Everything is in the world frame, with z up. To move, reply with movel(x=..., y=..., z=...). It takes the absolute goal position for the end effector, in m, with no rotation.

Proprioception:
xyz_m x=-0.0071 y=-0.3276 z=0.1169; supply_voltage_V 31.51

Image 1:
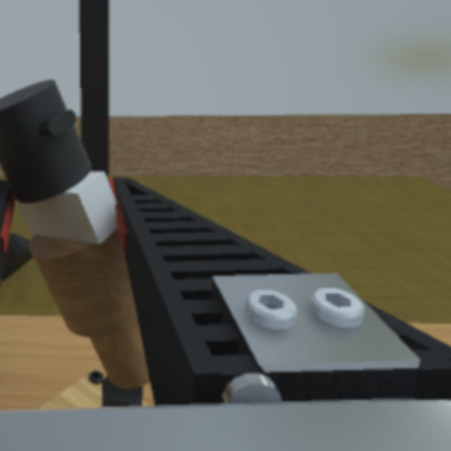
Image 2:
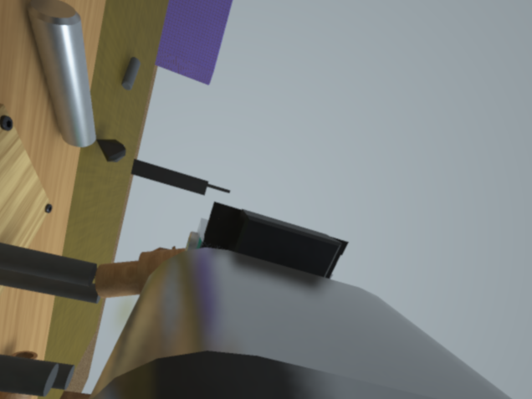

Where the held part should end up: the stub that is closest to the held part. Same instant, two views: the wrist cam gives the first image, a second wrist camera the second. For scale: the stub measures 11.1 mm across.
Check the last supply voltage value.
31.51 V
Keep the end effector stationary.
movel(x=-0.0071, y=-0.3276, z=0.1169)
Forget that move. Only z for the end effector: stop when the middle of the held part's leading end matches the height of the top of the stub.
movel(x=-0.0071, y=-0.3276, z=0.1128)
